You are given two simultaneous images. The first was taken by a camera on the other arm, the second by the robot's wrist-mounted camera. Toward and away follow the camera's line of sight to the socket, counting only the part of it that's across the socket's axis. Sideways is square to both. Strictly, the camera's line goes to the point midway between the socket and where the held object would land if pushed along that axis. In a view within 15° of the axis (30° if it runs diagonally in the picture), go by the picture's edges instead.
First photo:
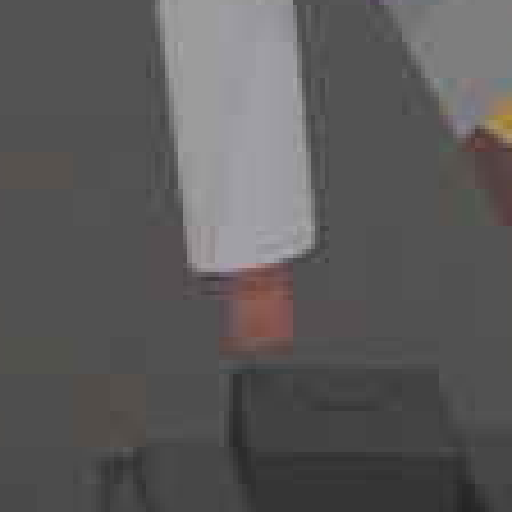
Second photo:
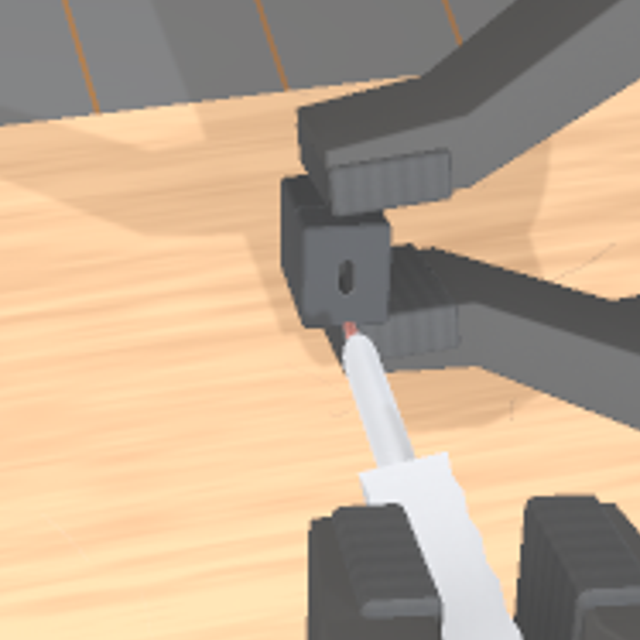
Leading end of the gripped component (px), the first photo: (262, 339)
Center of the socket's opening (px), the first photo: (343, 404)
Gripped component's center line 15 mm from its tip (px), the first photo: (241, 149)
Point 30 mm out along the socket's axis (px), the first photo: (375, 8)
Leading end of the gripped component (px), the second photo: (351, 333)
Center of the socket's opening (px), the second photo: (346, 278)
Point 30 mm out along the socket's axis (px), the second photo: (391, 372)
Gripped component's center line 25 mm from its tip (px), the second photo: (390, 444)
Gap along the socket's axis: 5.1 mm
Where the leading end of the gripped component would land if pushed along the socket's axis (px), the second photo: (344, 318)
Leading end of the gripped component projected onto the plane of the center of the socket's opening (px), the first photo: (258, 402)
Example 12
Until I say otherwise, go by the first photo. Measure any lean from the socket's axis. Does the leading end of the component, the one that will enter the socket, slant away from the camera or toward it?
away
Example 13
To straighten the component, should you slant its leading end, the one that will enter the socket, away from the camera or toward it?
toward
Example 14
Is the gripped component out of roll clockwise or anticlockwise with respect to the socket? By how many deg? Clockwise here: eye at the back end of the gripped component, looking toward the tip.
14° anticlockwise
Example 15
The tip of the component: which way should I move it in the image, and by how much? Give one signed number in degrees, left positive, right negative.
8°
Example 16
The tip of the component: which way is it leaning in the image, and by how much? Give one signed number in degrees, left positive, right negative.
-8°
